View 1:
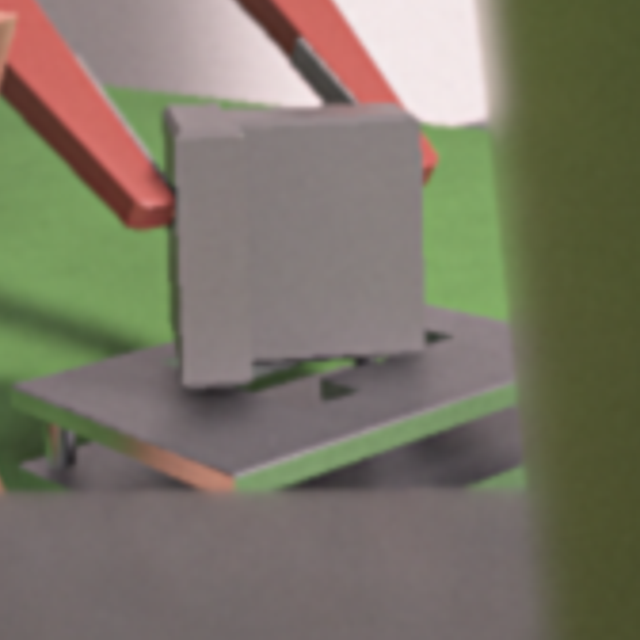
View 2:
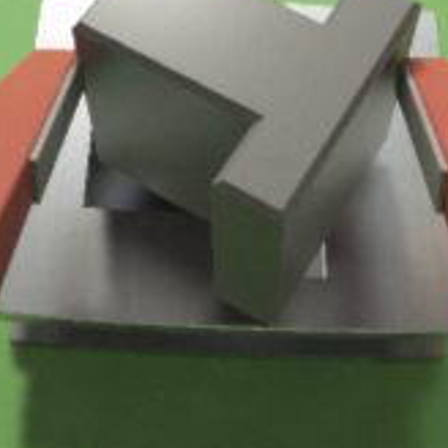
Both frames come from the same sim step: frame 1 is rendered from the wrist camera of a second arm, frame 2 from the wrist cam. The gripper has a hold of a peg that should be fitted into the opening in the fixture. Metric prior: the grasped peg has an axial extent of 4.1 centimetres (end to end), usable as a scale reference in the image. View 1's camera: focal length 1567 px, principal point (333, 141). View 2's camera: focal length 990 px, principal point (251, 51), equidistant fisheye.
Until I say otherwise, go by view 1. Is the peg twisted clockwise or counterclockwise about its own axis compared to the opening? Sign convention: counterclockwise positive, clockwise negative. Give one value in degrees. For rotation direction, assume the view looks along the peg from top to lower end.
-30
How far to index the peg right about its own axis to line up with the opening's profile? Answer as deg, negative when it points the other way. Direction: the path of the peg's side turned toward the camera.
30
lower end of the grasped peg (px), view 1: (296, 349)
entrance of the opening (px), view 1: (326, 354)
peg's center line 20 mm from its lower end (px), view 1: (293, 235)
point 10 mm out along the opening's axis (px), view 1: (321, 298)
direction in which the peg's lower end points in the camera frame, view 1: [0.02, 0.99, 0.13]
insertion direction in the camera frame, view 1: [0.08, 0.99, 0.14]
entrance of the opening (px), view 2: (205, 162)
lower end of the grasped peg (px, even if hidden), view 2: (228, 176)
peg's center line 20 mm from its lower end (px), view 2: (228, 116)
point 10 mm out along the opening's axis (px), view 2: (207, 135)
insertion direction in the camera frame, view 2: [-0.07, 0.56, 0.83]
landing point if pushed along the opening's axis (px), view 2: (227, 179)
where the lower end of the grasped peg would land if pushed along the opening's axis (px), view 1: (297, 356)
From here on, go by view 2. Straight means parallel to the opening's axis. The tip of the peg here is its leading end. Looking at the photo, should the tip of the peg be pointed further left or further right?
It should be pointed further left.
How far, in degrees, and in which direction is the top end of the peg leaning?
3° to the left
